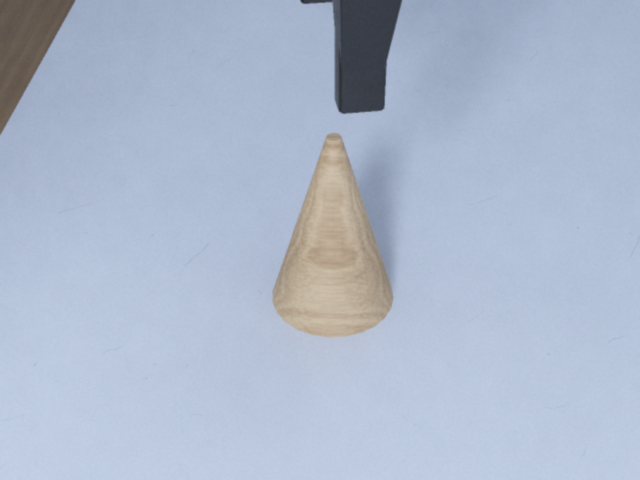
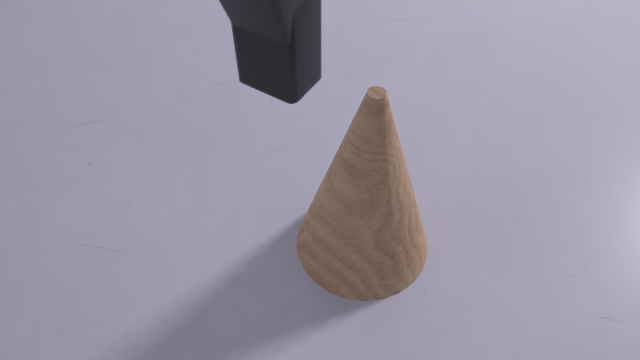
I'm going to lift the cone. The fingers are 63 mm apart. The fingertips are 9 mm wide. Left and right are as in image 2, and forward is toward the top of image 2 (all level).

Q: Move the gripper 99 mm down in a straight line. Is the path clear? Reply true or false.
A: false
